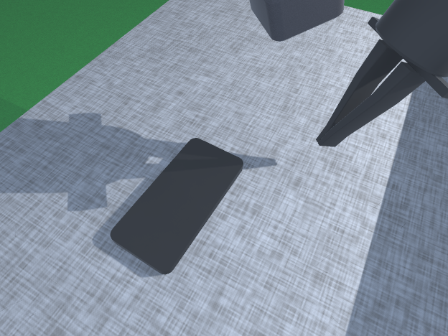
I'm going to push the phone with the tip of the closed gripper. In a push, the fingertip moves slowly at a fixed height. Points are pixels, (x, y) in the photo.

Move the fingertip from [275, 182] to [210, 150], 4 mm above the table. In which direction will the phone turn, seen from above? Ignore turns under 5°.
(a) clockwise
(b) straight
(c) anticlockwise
c
